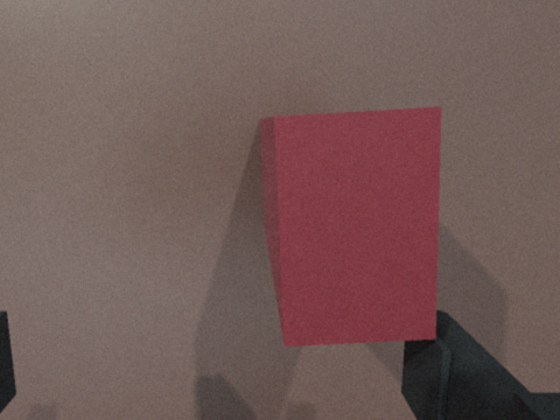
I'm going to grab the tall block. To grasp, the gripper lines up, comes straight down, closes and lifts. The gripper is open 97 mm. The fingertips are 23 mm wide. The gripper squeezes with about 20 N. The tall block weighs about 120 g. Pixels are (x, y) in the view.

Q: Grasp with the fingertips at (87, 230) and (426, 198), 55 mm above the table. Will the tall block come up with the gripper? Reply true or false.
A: true
